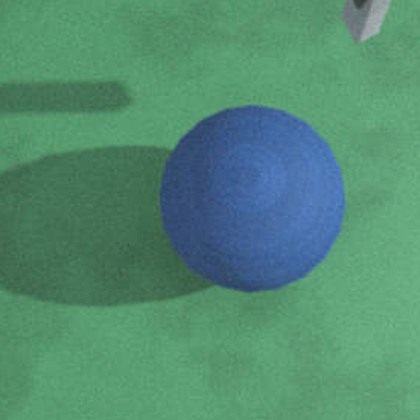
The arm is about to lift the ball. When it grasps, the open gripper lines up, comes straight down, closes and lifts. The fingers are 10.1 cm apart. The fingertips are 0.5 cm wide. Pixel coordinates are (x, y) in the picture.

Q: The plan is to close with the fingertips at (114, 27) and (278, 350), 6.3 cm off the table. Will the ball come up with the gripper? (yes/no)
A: no
